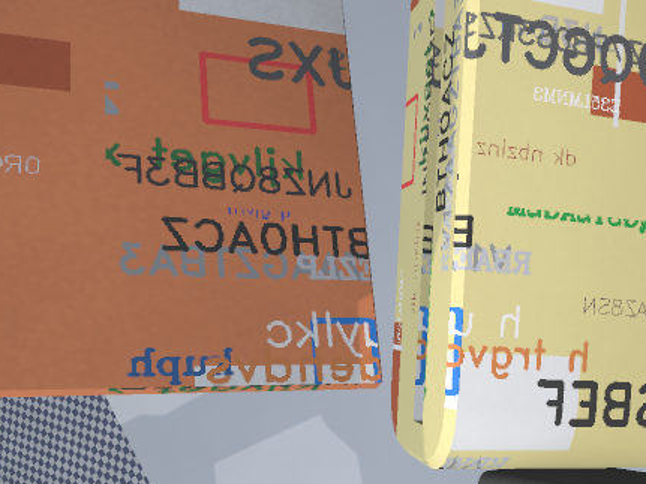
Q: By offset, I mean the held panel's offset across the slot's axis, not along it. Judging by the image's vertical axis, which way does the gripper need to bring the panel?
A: Down
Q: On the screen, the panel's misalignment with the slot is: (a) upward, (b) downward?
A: (a) upward
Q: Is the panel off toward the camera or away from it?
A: away
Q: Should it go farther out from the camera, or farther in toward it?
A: Farther in toward the camera, 2.2 mm.
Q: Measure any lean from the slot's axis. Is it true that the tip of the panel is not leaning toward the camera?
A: Yes
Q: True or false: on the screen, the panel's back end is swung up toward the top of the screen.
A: False
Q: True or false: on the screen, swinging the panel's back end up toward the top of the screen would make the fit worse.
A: False
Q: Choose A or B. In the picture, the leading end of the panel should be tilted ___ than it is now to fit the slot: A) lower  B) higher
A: A
